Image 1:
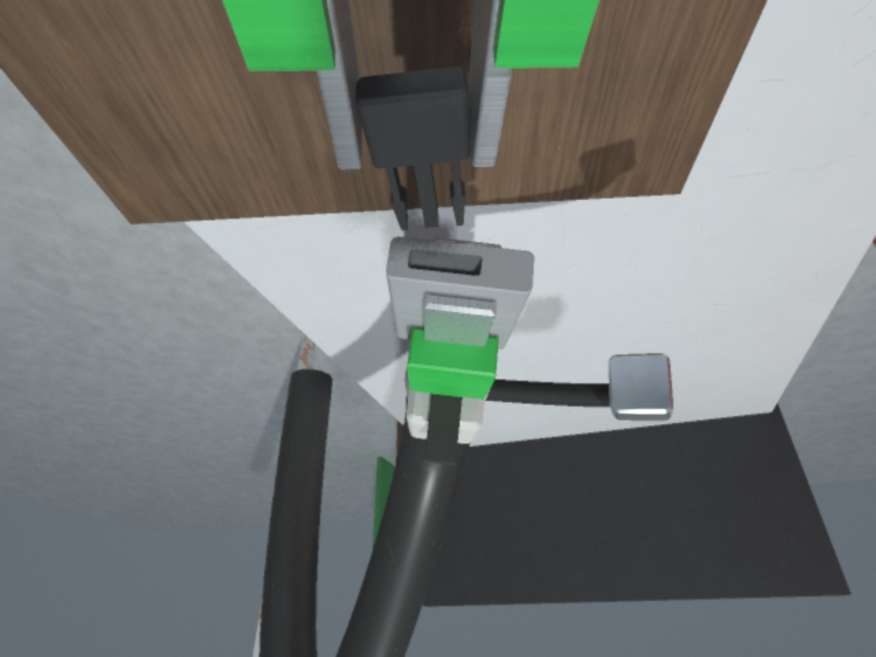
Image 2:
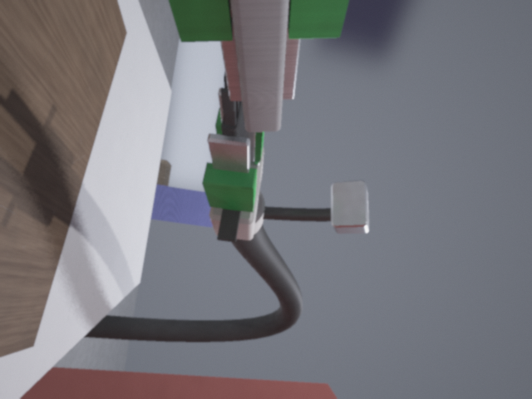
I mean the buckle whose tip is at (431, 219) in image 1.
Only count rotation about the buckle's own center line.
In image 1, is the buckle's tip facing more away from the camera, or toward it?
away
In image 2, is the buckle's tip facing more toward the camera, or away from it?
toward
